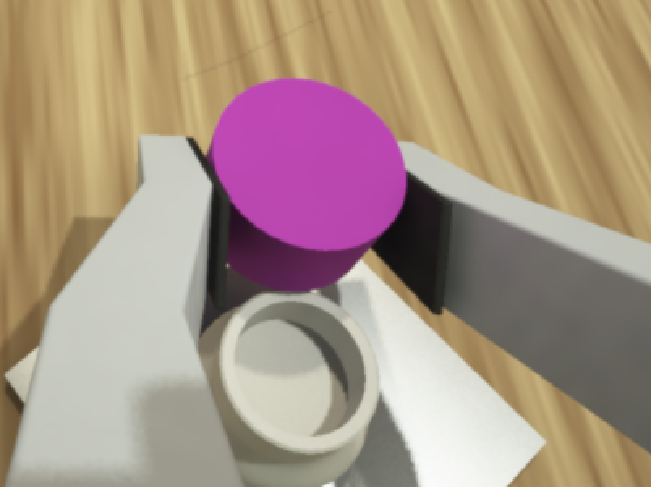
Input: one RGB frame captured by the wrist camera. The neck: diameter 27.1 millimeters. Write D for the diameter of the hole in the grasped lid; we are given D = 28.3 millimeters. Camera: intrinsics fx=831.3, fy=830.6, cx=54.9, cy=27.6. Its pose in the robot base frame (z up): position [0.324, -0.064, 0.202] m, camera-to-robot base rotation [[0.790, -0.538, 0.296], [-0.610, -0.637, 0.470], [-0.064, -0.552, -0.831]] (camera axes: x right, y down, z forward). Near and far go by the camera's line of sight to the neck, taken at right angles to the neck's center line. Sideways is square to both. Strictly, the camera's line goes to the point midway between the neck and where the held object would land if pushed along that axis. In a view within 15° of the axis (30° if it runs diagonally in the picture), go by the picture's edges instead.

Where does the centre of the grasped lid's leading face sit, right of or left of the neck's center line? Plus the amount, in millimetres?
Left, 15.9 mm
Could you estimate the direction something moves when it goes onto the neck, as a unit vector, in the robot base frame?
[0.00, 0.00, -1.00]
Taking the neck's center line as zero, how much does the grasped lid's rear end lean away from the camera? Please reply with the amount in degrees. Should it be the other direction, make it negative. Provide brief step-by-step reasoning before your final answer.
Lower end at (281,207)
20 mm back along its center line: (308,158)
If it were straight, that would be at (300,163)
The difference has a component of 8.8 px away from the camera
At about 5.24 px/mm, that's 8.8 / 5.24 = 1.7 mm
Its rear end leans asin(1.7 / 20) = 5° that way, so its lower end points toward the camera
=> 5
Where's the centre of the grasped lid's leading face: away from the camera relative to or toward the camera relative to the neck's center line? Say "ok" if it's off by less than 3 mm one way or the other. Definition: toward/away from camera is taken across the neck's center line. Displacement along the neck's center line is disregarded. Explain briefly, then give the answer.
Lower end at (281,207), neck at (299,365)
Gap along the axis ≈ 1.6 mm
Pushed straight on, it lands at (279,210)
Its miss has a component of 120.8 px away from the camera
Scale that way ≈ 5.21 px/mm
Offset = 120.8 / 5.21 = 23.2 mm
=> Away
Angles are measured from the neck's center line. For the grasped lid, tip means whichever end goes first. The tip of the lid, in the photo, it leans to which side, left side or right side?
left
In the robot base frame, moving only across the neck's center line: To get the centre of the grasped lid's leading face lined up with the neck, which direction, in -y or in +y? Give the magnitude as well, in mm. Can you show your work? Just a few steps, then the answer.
Move right ≈ 15.9 mm, along [0.28, -0.96, 0.00]
Move away from the camera ≈ -23.2 mm, along [0.96, 0.28, 0.00]
y: 15.9 × -0.96 + -23.2 × 0.28 = -21.8 mm
=> -y, 21.8 mm
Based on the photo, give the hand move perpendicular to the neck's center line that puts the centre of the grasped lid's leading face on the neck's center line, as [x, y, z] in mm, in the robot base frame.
[-17.9, -21.7, 0.0]
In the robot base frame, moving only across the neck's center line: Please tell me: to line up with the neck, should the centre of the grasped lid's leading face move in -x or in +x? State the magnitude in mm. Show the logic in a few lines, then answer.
Move right ≈ 15.9 mm, along [0.28, -0.96, 0.00]
Move away from the camera ≈ -23.2 mm, along [0.96, 0.28, 0.00]
x: 15.9 × 0.28 + -23.2 × 0.96 = -17.8 mm
=> -x, 17.8 mm
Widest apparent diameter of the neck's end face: 168 px
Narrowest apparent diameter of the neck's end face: 144 px
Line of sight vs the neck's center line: 16 degrees
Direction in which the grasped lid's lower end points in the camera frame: [-0.01, 0.59, 0.81]
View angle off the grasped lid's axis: 29 degrees
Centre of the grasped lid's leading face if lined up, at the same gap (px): (300,363)
